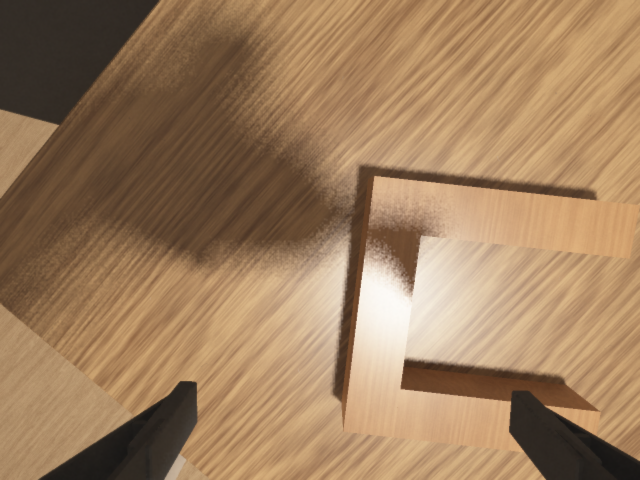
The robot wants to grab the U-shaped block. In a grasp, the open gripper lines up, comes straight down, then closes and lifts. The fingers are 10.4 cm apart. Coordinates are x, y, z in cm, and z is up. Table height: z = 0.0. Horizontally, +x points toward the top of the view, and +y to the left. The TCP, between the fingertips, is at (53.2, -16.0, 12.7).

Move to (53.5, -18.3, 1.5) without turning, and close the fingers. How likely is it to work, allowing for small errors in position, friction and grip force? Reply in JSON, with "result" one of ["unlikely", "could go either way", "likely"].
{"result": "likely"}
